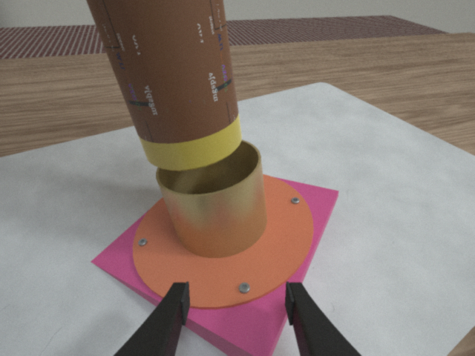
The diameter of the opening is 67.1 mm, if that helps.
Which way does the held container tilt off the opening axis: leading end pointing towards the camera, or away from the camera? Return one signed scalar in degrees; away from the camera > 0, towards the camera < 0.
0

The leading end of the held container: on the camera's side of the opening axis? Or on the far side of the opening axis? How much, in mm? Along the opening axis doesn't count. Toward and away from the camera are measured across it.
3.3 mm to the far side

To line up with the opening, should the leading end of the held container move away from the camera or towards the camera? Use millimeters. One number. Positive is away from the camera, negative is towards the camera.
-3.3

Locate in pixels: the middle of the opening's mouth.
[208, 162]

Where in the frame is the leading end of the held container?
[194, 145]

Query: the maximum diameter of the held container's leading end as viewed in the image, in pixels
91

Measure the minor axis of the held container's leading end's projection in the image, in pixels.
41

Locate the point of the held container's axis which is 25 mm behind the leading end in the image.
[185, 108]

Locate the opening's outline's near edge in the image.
[216, 191]

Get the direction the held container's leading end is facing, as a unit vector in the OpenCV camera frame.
[0.13, 0.81, 0.58]

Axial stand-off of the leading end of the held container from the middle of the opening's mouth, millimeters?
12.7 mm

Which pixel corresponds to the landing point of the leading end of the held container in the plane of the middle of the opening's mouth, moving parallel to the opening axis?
[199, 161]
